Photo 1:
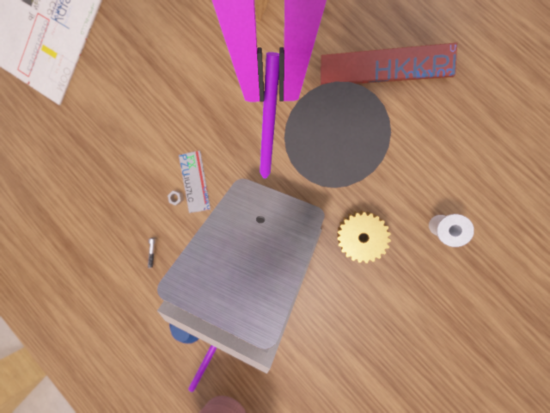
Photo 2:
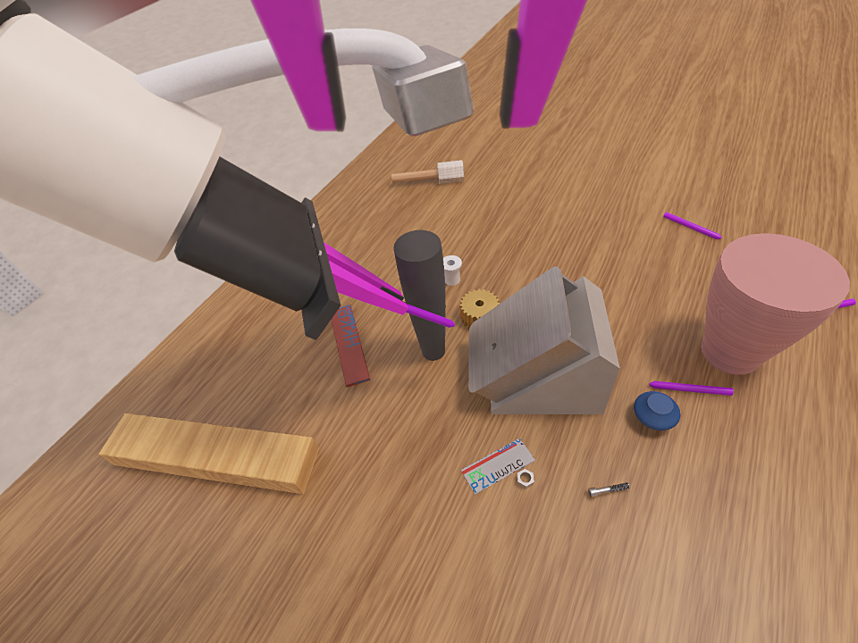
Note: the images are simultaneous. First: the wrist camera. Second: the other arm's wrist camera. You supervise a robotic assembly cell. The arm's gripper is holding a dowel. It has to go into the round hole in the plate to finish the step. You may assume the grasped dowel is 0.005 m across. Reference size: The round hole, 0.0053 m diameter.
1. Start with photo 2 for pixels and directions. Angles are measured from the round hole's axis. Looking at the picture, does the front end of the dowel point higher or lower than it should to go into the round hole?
higher
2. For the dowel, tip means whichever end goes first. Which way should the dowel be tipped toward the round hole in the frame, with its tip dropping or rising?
dropping
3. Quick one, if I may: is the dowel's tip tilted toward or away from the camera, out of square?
Toward
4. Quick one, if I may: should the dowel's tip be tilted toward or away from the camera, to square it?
Away
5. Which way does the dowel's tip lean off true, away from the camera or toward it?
Toward
